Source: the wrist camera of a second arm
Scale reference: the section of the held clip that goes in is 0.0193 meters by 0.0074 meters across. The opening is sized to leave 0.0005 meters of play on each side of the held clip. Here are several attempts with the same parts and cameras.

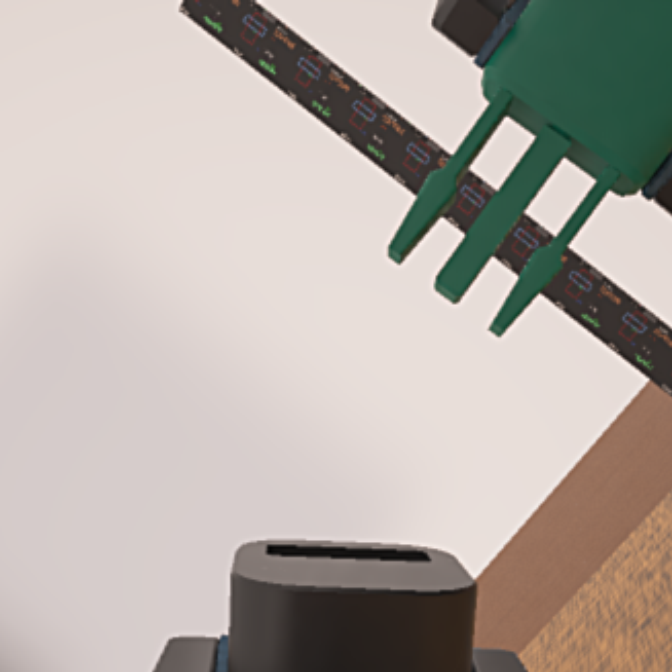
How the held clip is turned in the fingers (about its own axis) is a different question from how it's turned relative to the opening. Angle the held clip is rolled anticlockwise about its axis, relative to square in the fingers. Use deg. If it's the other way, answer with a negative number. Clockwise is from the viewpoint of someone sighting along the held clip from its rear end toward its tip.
-7
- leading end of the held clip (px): (444, 293)
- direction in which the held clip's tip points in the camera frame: [-0.58, 0.80, 0.15]

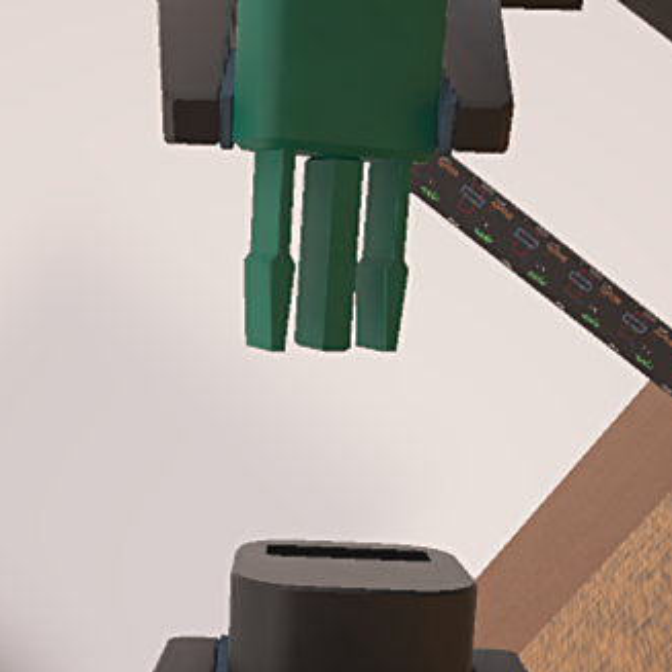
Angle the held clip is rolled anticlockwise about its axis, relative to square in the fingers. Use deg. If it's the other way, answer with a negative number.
27
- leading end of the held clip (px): (321, 349)
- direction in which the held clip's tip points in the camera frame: [-0.06, 0.95, 0.30]
